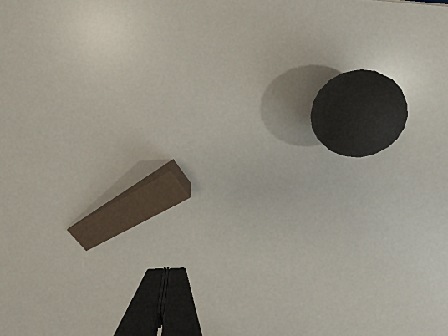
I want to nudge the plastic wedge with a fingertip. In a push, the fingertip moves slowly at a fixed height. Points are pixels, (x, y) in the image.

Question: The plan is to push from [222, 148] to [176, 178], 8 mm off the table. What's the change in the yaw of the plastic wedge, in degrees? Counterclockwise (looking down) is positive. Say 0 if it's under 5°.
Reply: 0
